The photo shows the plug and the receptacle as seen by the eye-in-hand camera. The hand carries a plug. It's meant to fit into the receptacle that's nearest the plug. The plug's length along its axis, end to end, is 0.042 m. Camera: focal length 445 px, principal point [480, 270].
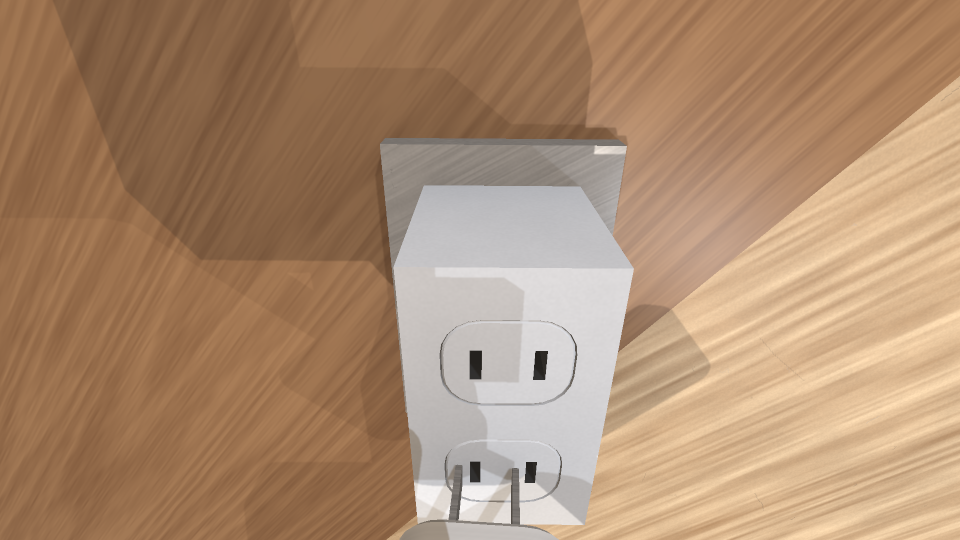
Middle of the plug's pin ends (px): [487, 474]
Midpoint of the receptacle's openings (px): [502, 472]
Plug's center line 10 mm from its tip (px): [484, 516]
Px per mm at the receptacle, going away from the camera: 2.9
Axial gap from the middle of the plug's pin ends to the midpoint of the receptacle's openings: 0.6 mm
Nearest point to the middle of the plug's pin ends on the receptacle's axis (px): [503, 474]
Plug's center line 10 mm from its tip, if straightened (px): [487, 516]
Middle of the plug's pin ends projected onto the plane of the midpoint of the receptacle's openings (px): [487, 472]

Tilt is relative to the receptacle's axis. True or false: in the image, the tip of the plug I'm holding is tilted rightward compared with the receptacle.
True

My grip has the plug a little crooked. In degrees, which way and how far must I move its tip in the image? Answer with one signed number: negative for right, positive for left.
3°

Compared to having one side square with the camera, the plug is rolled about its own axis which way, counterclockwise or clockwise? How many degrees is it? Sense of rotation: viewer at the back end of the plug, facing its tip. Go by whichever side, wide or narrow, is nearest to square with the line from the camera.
Counterclockwise, 1°
